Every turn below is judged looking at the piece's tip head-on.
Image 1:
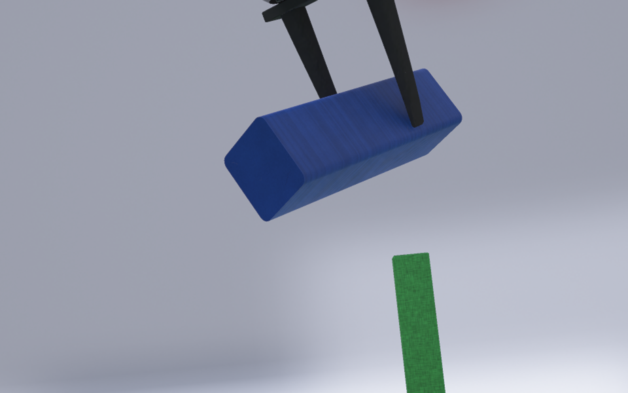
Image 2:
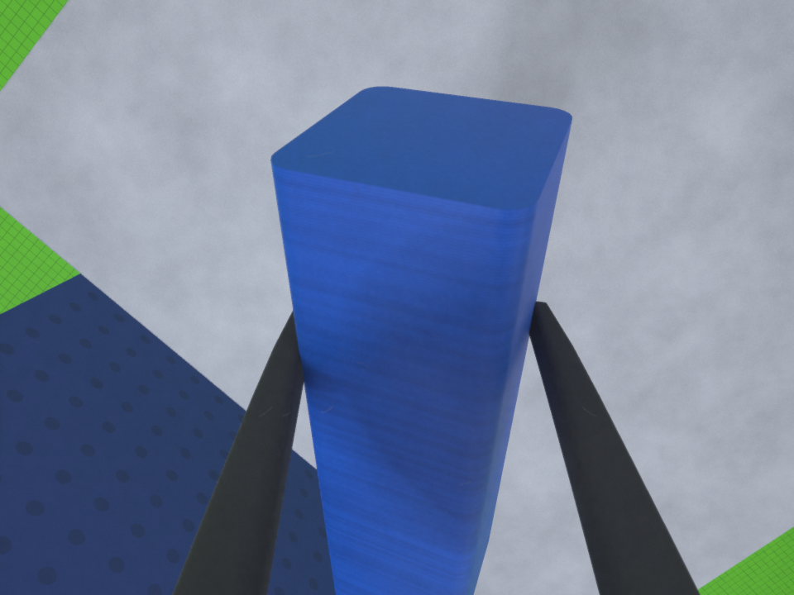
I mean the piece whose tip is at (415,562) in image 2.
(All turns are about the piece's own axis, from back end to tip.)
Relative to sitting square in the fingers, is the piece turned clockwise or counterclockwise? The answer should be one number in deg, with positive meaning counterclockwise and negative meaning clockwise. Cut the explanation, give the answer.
22
